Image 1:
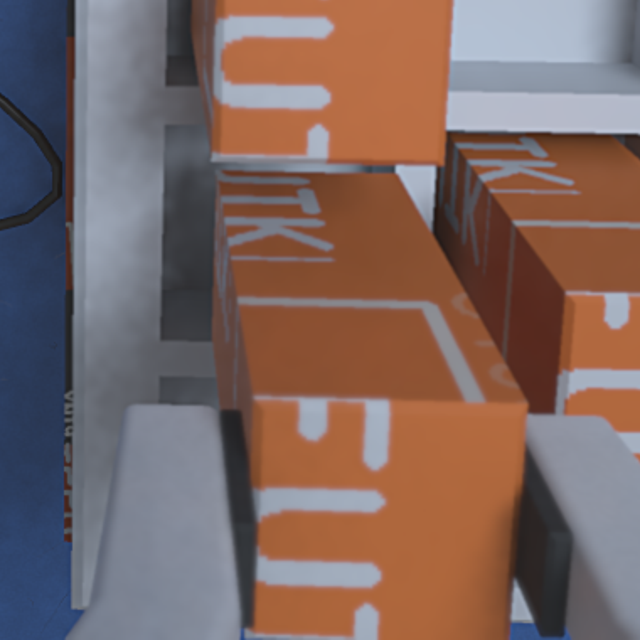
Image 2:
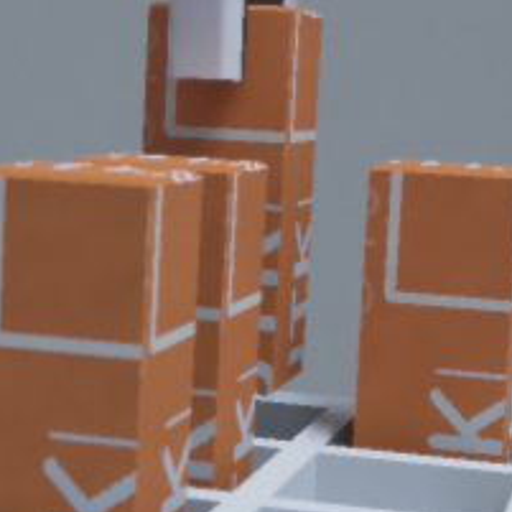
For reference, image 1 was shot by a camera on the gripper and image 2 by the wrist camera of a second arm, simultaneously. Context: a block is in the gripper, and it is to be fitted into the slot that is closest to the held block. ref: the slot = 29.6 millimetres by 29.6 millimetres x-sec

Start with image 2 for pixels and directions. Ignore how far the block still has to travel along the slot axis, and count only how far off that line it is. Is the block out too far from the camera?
No
